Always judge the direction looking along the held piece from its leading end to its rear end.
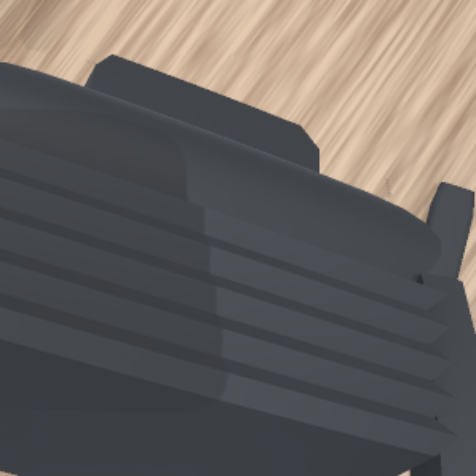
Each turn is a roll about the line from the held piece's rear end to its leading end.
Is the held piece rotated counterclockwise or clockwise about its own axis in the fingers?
Counterclockwise
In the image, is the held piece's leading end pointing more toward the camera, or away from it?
Away
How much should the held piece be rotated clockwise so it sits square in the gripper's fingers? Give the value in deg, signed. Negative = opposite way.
21
